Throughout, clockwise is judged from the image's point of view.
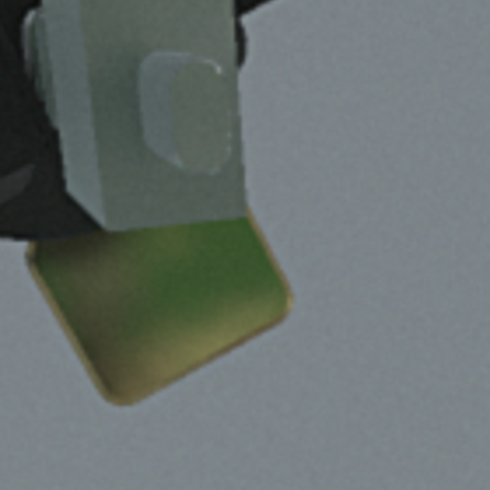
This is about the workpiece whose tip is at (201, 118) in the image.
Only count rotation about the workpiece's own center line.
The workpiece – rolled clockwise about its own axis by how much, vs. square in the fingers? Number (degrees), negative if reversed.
22
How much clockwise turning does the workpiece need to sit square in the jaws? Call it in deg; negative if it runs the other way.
-22
